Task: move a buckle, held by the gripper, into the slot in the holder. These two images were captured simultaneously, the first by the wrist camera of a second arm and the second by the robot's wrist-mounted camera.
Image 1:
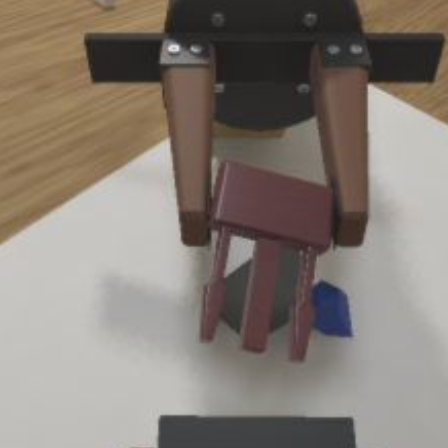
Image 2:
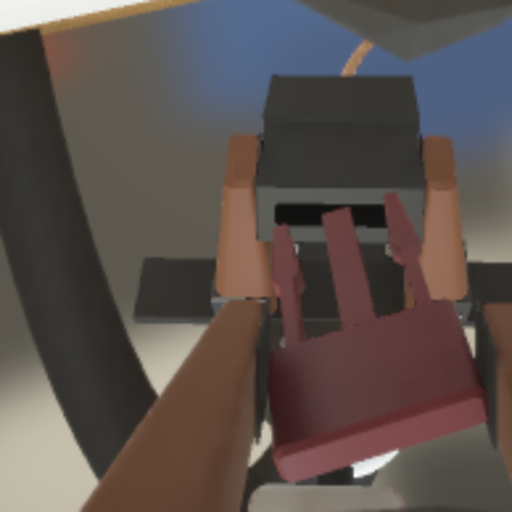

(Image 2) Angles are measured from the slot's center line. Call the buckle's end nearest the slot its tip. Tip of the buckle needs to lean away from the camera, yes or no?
Yes
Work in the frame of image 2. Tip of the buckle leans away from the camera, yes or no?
No
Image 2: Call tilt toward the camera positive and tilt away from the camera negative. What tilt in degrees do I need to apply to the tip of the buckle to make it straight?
-6°
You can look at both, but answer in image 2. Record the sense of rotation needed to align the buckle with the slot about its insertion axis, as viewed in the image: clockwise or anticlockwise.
clockwise
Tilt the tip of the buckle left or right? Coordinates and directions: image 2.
Right
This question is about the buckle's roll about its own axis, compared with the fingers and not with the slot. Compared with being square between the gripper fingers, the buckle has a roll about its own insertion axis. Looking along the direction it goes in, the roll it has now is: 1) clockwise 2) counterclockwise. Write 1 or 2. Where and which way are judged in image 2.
2
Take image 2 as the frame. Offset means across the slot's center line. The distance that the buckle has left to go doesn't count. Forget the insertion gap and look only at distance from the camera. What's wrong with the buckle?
Too close to the camera.
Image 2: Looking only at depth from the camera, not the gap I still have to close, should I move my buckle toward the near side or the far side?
Toward the far side.
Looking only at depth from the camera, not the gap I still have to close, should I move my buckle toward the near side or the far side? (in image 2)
Toward the far side.
